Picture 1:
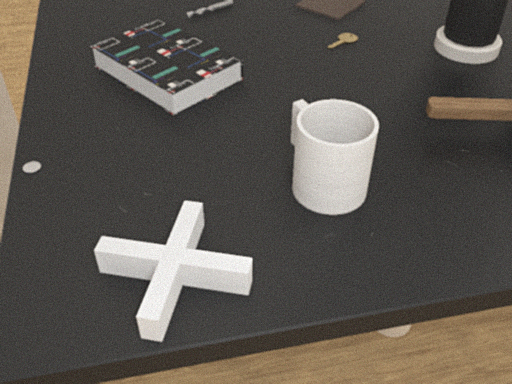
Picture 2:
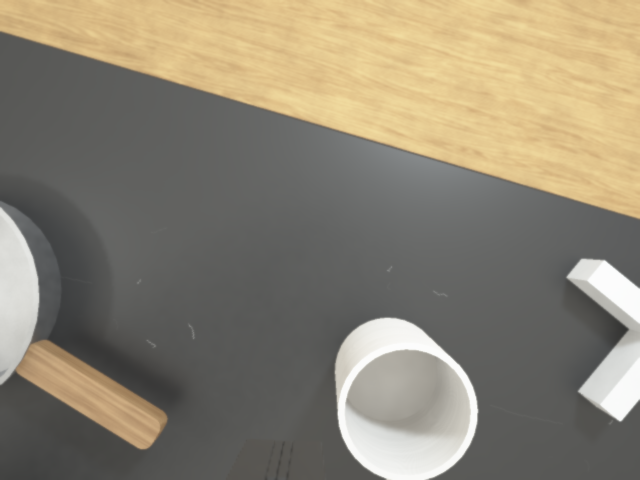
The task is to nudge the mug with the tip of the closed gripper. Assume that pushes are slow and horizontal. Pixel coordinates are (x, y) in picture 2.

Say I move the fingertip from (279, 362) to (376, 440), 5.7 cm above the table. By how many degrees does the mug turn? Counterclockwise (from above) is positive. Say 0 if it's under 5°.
29

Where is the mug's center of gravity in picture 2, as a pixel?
(395, 395)
